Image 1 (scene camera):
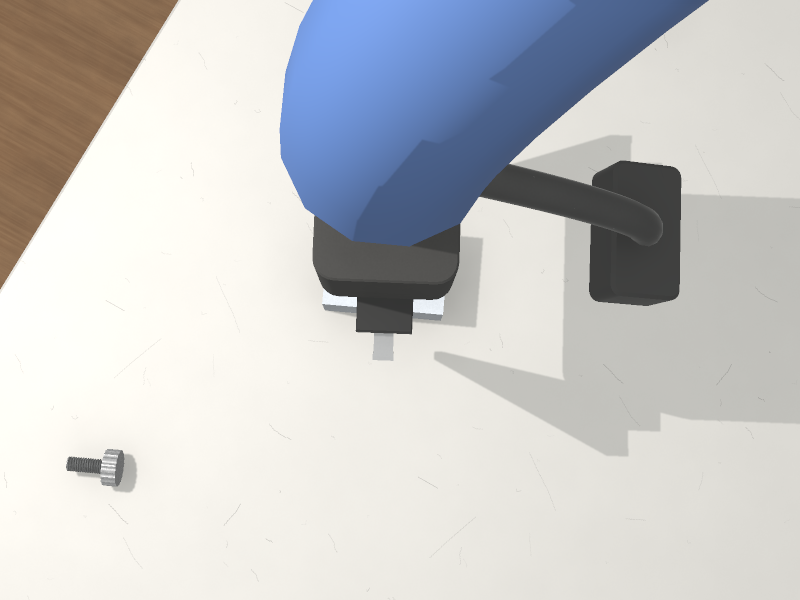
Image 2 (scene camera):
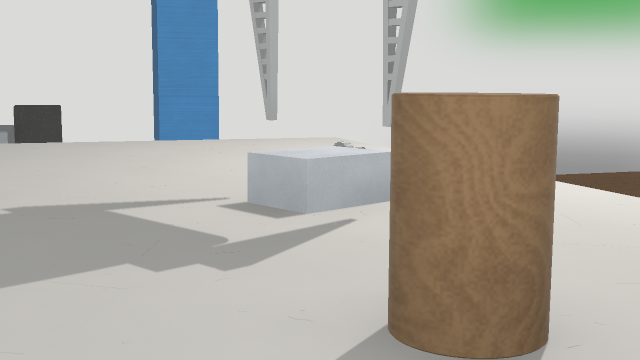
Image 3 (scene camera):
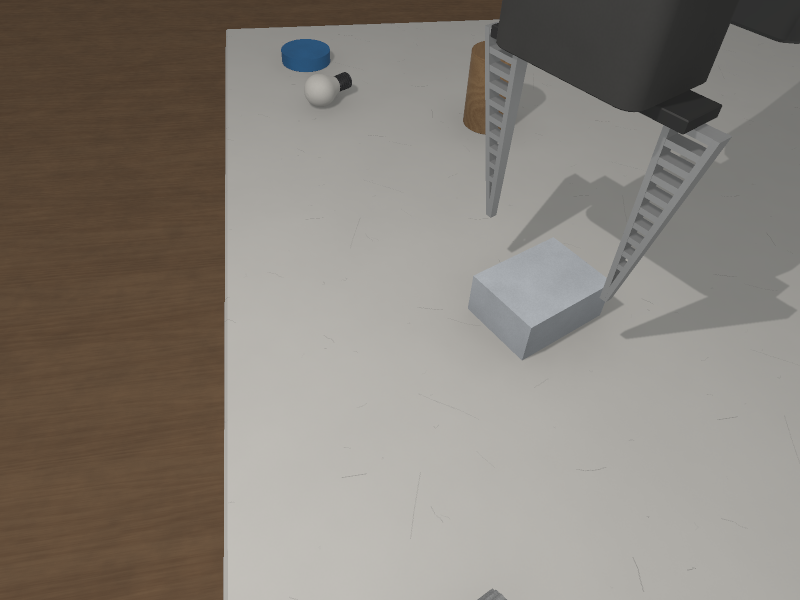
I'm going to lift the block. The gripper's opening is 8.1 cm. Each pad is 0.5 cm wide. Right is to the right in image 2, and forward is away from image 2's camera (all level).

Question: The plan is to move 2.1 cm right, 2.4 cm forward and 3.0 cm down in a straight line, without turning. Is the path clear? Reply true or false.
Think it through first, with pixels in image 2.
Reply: Path of the gripper's tip: (326, 123) to (362, 174)
Height above the table: 4.3 cm to 1.3 cm
Nothing is in the way.
Answer: true
